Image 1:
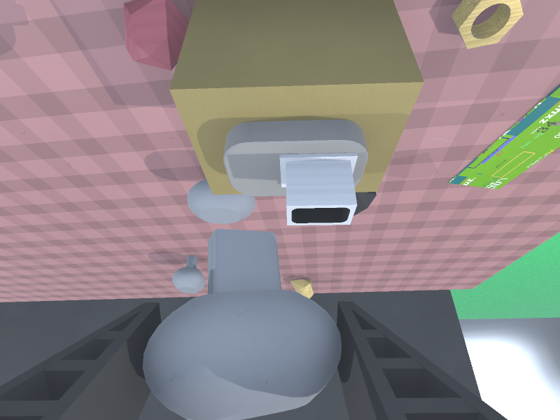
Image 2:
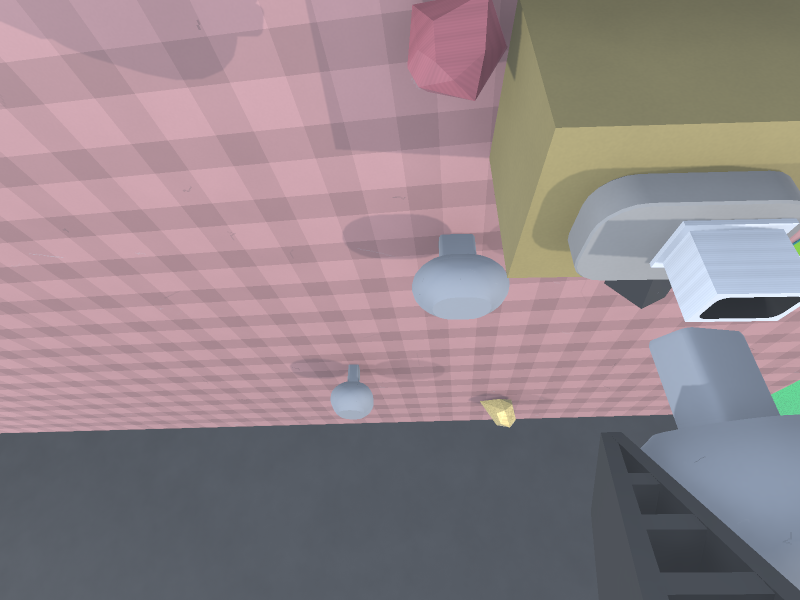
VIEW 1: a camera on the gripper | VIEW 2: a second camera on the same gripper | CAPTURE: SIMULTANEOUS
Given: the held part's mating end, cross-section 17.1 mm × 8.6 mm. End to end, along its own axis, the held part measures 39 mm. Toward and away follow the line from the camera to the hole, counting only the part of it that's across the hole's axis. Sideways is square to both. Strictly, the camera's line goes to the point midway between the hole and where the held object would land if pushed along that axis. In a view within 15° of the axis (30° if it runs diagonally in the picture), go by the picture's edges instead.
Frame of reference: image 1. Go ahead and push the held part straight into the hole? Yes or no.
No. Swing the held part's tail end 6 deg left and 6 deg to the near side, pivoting on its tip. Roll it 25 deg counterclockwise, as seen from its tail end. Move the held part 0.0225 m right and 0.0109 m to the far side. Then slide it straight in.
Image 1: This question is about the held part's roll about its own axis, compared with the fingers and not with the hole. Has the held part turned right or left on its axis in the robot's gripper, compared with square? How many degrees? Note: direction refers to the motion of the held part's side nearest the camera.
Right, 23 deg
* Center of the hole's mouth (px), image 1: [320, 215]
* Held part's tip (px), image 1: [242, 235]
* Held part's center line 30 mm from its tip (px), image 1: [248, 362]
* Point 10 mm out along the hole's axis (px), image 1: [322, 244]
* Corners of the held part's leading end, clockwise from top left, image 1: [215, 228], [276, 232], [265, 242], [208, 239]
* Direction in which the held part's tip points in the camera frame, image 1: [-0.10, -0.91, 0.41]
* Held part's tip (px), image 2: [694, 337]
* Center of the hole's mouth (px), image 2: [748, 308]
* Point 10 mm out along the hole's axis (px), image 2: [768, 349]
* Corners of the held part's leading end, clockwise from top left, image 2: [645, 342], [686, 326], [743, 331], [701, 345]
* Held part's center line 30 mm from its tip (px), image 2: [767, 517]
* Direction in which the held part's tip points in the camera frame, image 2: [-0.10, -0.91, 0.41]
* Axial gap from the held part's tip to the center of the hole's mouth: 0.0122 m
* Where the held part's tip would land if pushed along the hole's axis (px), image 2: [673, 281]
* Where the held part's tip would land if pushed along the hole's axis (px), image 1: [245, 197]
